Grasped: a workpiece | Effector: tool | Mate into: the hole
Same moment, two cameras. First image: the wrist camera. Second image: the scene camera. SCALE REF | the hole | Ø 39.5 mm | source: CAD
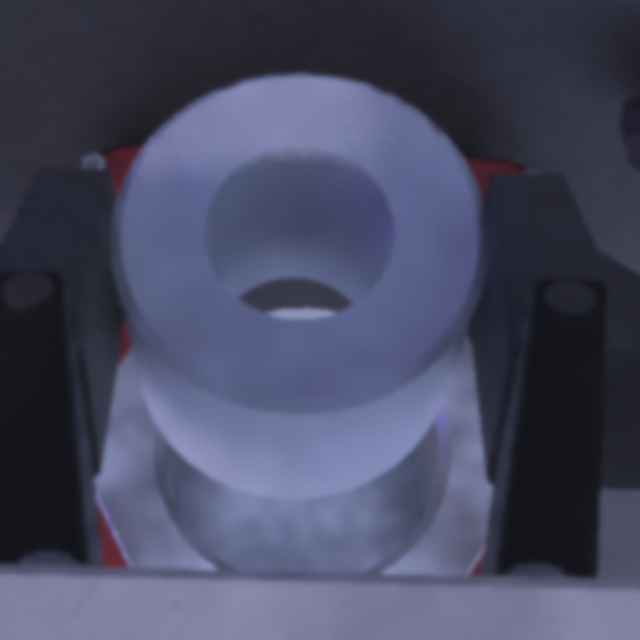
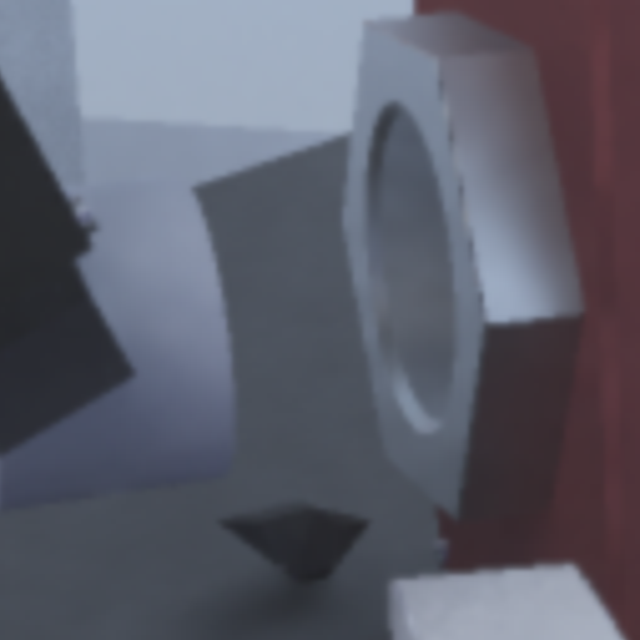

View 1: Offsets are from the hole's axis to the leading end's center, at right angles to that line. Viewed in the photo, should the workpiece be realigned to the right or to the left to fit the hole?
Right

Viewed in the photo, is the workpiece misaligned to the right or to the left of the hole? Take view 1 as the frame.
Left

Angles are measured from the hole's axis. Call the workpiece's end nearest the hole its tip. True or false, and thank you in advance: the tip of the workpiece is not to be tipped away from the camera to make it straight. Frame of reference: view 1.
False

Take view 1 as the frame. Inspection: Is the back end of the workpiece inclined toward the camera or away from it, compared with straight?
The back end is inclined 2° away from the camera.

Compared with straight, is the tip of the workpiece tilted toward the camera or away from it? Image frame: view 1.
The tip is tilted 2° toward the camera.

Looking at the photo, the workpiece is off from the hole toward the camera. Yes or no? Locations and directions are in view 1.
No
